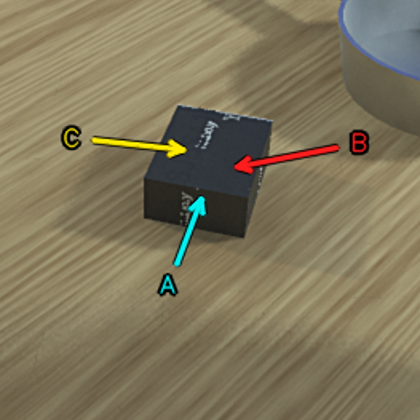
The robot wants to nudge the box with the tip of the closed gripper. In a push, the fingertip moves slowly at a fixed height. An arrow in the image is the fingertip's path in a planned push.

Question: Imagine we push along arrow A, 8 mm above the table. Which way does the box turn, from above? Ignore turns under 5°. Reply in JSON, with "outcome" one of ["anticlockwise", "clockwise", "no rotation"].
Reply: {"outcome": "no rotation"}
